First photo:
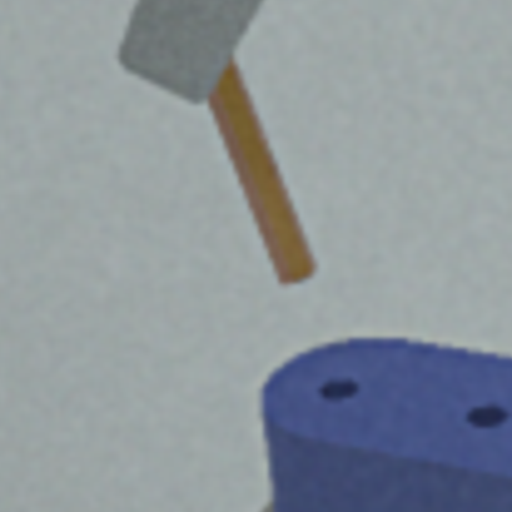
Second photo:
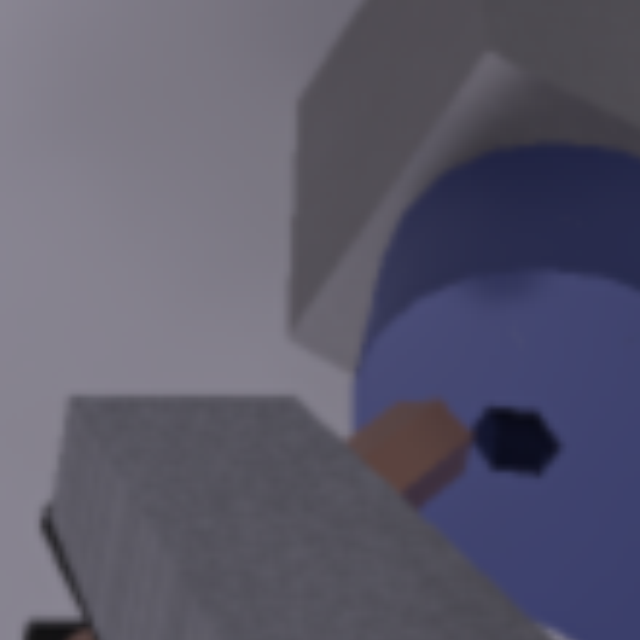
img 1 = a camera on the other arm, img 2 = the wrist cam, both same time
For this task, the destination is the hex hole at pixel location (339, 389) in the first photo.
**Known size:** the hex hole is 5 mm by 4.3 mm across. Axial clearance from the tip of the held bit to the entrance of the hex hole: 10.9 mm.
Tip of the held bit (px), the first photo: [299, 278]
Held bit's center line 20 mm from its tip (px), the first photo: [233, 111]
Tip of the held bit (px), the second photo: [432, 435]
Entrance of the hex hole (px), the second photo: [514, 440]
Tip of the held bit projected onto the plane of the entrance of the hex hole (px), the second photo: [449, 334]
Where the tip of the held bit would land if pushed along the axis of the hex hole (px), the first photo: [309, 363]
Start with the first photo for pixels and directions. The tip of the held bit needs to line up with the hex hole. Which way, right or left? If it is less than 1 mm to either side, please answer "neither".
Right
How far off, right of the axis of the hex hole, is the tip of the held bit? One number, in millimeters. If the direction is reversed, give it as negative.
-3.0
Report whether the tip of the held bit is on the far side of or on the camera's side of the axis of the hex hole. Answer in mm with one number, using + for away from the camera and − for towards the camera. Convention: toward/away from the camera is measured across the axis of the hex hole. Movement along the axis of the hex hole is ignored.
6.6
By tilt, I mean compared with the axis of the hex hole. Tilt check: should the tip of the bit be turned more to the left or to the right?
left
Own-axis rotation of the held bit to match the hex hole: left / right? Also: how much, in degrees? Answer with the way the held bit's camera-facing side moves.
Left, 18.2°
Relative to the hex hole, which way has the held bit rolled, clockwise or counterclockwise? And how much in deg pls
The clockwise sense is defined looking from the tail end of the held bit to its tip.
Counterclockwise, 18.2°
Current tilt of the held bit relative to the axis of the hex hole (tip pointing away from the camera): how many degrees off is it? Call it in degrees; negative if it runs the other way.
-12.3
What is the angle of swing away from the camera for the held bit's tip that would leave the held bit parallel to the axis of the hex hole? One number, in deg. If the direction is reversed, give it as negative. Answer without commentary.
12.3
